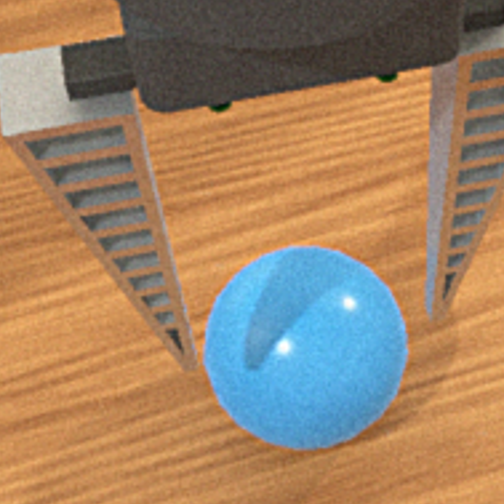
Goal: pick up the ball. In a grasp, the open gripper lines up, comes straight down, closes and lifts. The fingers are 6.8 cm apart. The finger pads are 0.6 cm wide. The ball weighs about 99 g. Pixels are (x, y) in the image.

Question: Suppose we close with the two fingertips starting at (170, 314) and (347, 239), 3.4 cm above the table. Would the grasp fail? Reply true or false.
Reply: true
